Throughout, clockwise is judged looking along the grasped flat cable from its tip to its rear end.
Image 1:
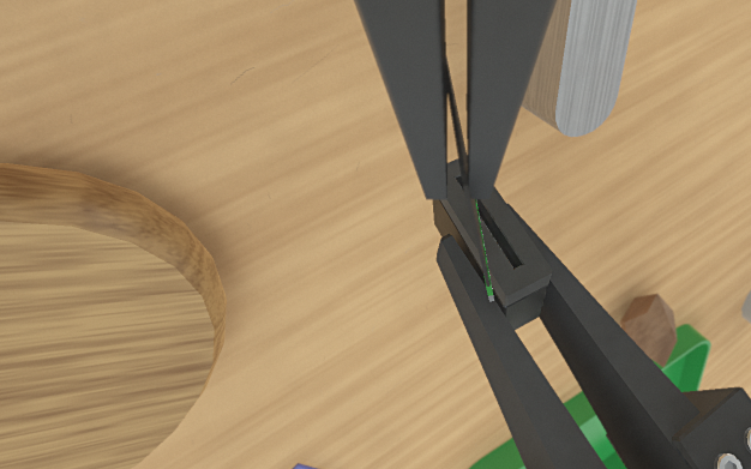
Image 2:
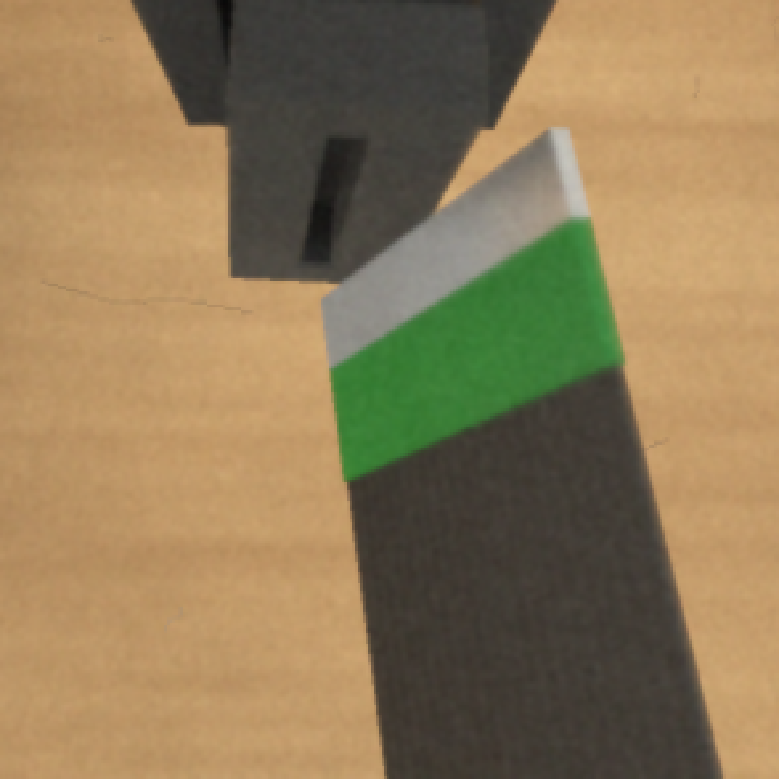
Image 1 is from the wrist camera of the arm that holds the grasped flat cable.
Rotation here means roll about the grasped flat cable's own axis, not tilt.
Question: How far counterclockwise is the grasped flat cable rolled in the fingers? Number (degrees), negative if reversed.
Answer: -8

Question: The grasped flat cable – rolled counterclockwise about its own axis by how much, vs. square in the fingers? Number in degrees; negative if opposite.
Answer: -8
